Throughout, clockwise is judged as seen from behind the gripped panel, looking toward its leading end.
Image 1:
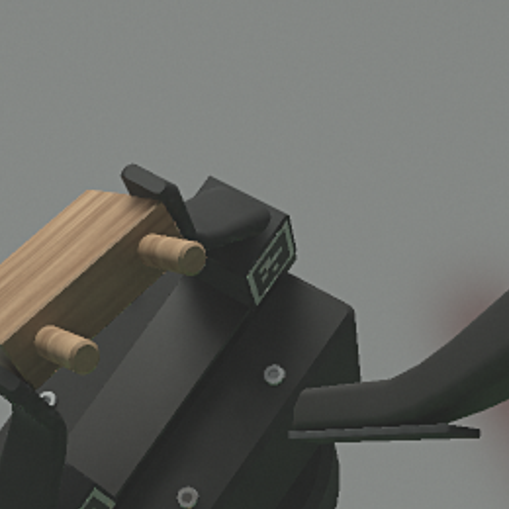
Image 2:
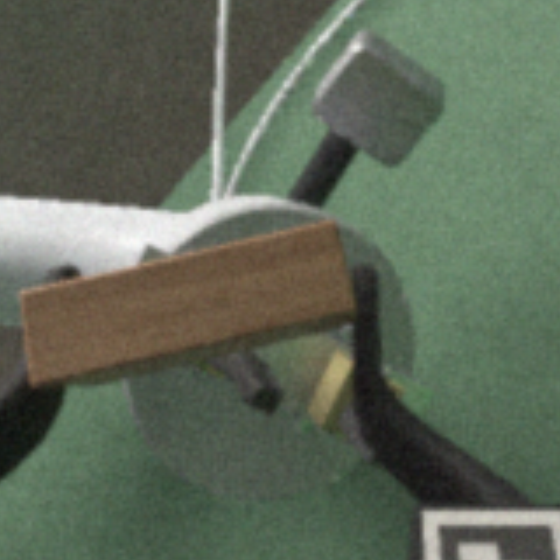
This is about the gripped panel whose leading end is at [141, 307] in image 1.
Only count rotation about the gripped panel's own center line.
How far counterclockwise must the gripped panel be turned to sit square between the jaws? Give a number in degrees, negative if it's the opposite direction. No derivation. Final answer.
-13
